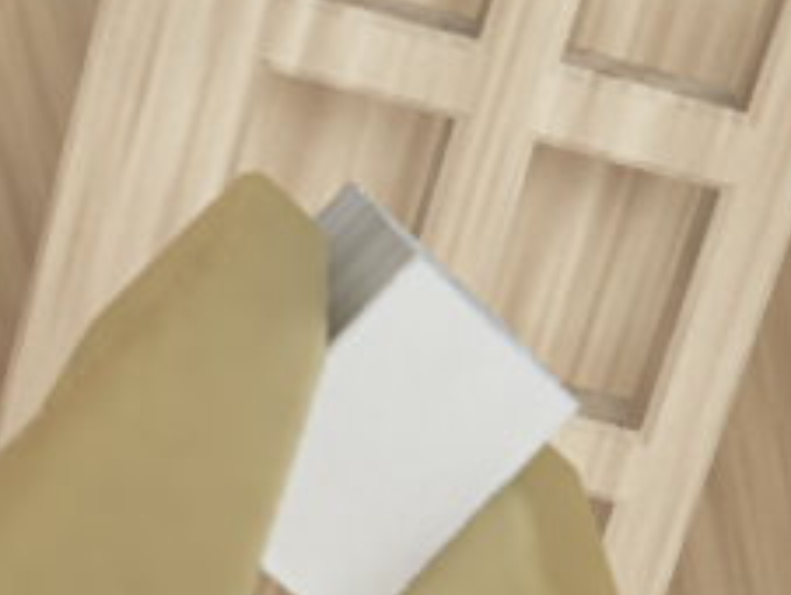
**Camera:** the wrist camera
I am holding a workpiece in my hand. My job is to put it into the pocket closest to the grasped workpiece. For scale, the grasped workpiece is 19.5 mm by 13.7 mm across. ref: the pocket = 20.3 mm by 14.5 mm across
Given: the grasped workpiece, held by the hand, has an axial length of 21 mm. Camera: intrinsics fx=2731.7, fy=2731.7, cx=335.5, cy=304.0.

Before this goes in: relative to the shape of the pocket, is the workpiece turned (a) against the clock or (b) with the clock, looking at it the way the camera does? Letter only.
b
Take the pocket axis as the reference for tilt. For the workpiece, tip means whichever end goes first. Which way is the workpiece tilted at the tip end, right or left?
Left
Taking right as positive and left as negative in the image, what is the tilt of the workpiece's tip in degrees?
-11°
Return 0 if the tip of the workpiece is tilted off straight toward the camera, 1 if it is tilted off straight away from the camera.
1
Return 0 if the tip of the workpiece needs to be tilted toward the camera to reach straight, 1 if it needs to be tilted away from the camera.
0
